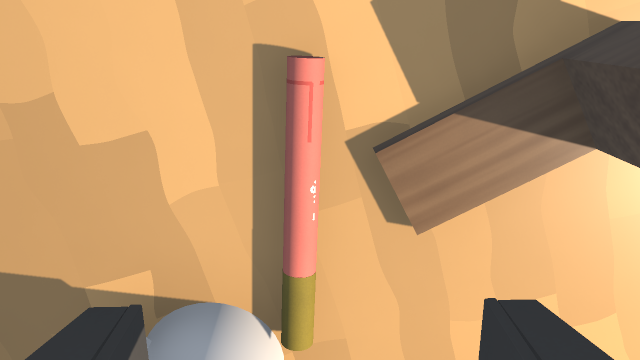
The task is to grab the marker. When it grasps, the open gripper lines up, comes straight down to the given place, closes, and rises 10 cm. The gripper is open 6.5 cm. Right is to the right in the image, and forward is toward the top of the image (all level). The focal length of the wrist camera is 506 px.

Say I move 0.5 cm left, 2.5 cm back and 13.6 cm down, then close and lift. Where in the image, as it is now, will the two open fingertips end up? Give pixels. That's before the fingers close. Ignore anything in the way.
[230, 213] and [369, 210]

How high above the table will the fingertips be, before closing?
0.7 cm

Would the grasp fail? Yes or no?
No

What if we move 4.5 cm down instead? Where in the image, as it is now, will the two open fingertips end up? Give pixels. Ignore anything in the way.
[196, 247] and [429, 243]

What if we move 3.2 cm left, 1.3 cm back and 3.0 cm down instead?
[61, 318] and [313, 314]

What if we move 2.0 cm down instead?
[174, 291] and [452, 286]
